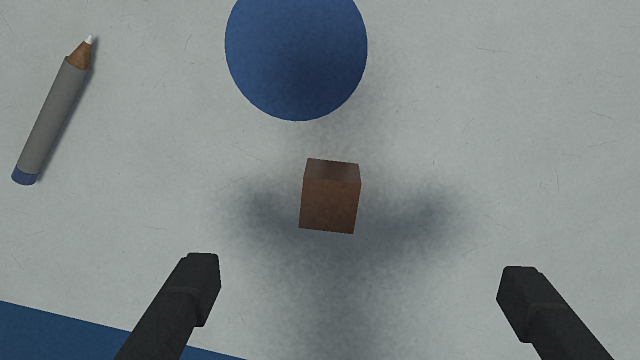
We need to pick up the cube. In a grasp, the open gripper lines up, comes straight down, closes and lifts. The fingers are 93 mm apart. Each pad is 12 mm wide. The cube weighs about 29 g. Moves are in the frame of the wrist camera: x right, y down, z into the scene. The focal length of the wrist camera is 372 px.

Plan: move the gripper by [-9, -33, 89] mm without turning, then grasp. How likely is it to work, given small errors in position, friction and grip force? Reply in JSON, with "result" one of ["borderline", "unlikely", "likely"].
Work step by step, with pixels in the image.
Open fingertips: [246, 176] and [407, 181]
Their height above the table: 21 mm
Way in: clear.
The fingers overlap it by 11 mm from their tips.
Width at the pads: 31 mm
Once gripped, the pads press on it head-on.
Weight: about 29 g
Center of mass: [329, 194], 13 mm horizontally from the middle of where it's gripped
The pads can hold that.
Answer: {"result": "likely"}
